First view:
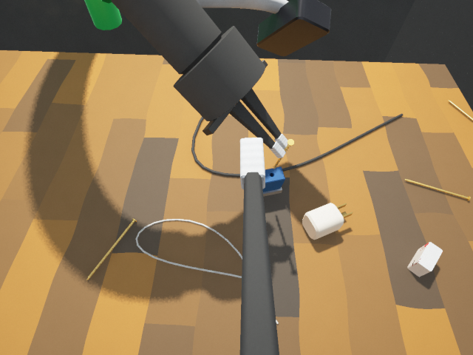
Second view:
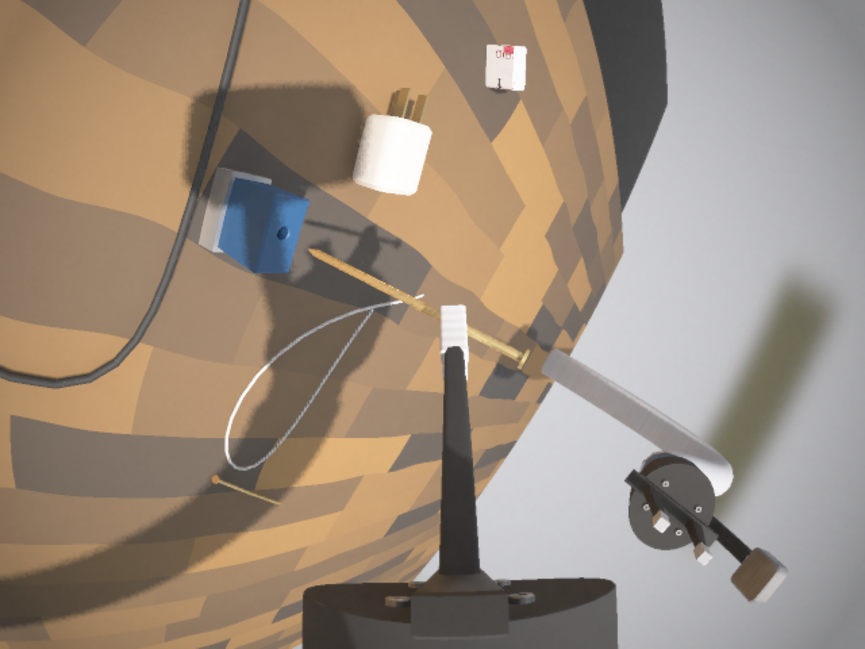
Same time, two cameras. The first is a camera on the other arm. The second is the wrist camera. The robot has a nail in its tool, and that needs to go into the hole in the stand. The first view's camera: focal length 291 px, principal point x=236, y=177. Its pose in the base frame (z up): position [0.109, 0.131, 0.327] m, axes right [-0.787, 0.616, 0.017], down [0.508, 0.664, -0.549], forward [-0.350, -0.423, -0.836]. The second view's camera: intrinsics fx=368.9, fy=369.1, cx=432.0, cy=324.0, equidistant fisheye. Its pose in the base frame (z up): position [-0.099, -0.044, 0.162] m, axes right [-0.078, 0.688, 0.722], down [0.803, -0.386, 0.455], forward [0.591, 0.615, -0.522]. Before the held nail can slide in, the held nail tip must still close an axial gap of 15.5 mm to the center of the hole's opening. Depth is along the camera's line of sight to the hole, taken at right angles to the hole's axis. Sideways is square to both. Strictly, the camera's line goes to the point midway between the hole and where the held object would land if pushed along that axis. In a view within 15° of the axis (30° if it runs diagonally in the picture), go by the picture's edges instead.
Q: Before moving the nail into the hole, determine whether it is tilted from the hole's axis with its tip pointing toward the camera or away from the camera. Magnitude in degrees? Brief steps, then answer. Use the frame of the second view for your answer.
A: Tip at x=307, y=248
50 mm back along its center line: x=432, y=311
If it were straight, that would be at x=423, y=310
The difference has a component of 10.1 px away from the camera
At about 1.4 px/mm, that's 10.1 / 1.4 = 7.2 mm
Its back end leans asin(7.2 / 50) = 8° that way, so its tip points toward the camera
So: toward, 8°
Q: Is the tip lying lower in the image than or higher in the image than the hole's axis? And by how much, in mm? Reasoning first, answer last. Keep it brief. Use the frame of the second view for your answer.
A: Tip at x=307, y=248, hole at x=283, y=233
Gap along the axis ≈ 15.5 mm
Pushed straight in, it lands at x=282, y=235
Its miss has a component of 1.9 px down in the image
Scale that way ≈ 2.69 px/mm
Offset = 1.9 / 2.69 = 0.7 mm
So: lower, 0.7 mm
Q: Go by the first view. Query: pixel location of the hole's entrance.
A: x=271, y=174
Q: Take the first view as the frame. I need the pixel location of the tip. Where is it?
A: x=273, y=168
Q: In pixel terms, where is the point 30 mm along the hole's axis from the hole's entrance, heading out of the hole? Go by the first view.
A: x=276, y=163
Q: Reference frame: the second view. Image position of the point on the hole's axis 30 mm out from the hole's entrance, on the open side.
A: x=336, y=261
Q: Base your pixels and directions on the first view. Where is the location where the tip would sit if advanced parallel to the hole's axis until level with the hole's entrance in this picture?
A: x=271, y=174
